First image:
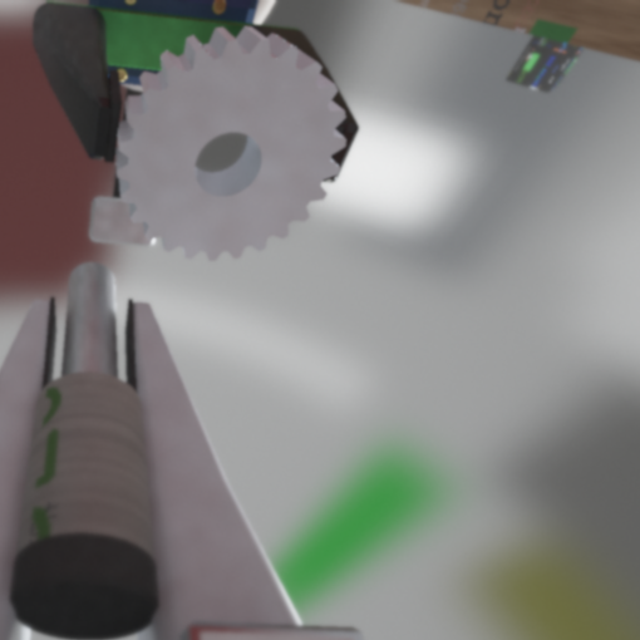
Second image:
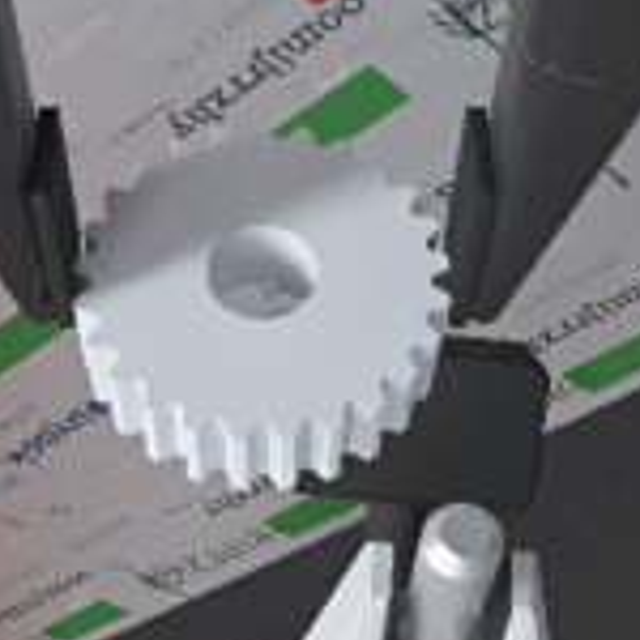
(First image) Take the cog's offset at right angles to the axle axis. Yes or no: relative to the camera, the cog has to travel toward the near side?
No

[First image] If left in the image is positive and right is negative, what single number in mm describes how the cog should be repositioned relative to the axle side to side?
+33.1 mm

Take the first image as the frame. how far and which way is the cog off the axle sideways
33.1 mm right

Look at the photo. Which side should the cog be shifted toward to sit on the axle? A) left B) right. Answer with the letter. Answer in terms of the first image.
A
